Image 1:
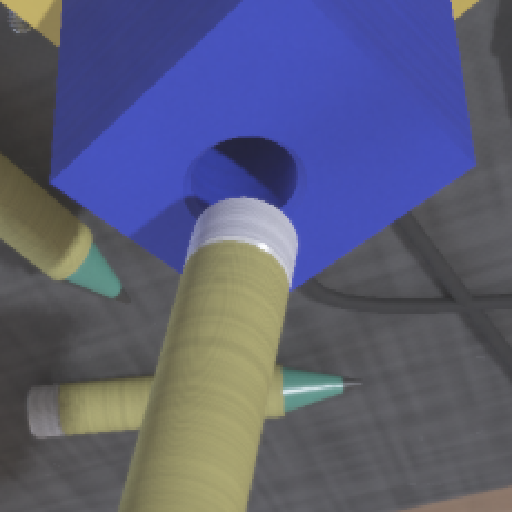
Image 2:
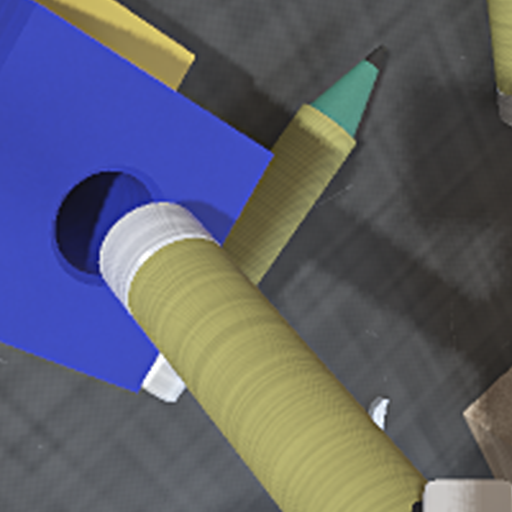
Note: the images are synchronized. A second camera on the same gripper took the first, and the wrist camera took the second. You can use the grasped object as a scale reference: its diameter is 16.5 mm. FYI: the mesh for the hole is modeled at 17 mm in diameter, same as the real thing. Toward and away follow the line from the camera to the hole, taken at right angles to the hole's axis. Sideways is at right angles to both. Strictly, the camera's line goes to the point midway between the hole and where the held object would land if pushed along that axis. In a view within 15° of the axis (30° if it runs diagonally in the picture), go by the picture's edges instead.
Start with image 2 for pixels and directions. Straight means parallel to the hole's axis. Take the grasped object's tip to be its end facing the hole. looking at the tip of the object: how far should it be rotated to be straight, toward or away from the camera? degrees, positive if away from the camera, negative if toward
+5°
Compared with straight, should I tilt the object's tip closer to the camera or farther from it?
Farther from the camera.
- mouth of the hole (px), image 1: (244, 187)
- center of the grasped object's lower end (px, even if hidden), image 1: (245, 238)
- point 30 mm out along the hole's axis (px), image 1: (249, 335)
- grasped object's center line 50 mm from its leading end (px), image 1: (187, 487)
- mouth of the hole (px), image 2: (110, 226)
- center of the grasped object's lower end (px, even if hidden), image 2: (148, 246)
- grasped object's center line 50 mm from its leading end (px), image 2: (320, 454)
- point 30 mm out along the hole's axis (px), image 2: (213, 300)
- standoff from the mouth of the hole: 9.8 mm
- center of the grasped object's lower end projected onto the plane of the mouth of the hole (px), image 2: (116, 224)
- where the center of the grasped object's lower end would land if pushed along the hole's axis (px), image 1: (244, 192)
